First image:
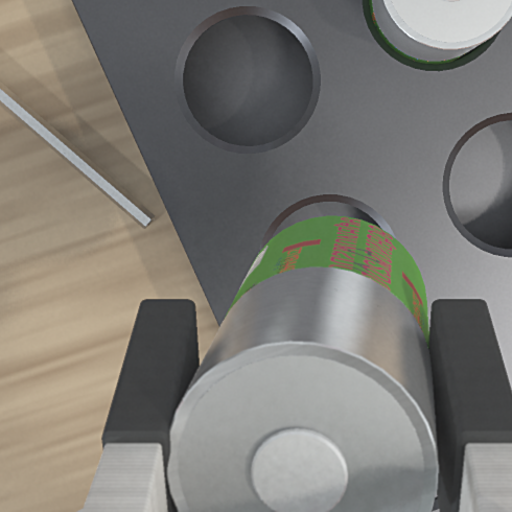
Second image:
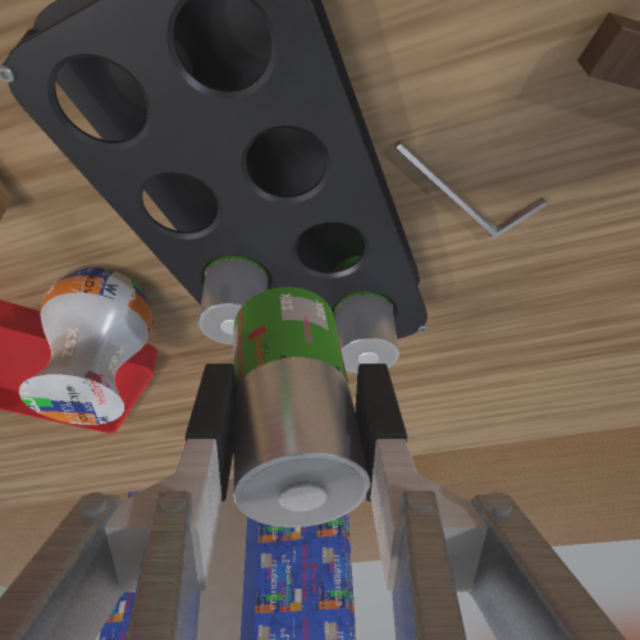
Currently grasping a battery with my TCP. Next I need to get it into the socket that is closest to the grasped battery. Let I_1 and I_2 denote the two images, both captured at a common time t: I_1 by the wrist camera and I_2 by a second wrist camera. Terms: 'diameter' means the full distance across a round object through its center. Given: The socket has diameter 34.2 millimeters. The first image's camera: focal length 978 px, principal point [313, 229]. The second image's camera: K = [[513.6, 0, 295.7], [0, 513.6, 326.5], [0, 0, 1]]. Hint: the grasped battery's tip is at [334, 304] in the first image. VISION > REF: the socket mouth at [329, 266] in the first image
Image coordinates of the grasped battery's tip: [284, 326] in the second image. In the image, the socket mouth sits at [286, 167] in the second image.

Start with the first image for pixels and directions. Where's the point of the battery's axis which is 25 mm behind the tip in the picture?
[323, 356]
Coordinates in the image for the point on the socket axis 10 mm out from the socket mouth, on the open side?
[330, 271]
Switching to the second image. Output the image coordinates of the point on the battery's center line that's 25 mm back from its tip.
[290, 383]
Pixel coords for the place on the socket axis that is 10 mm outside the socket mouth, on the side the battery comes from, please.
[285, 181]
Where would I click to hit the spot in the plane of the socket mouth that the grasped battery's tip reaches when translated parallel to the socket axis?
[287, 173]
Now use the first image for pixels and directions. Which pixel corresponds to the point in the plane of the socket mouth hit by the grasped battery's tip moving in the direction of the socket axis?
[328, 254]
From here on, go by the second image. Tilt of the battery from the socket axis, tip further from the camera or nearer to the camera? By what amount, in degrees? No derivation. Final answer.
10 deg further
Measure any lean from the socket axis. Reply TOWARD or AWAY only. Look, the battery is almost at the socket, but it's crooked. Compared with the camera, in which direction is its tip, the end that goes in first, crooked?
AWAY
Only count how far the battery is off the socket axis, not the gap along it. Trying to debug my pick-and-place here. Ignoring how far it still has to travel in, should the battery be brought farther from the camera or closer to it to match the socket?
Closer
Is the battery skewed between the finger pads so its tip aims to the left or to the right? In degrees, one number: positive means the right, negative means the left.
-5
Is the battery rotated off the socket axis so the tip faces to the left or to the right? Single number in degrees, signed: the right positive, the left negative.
-5
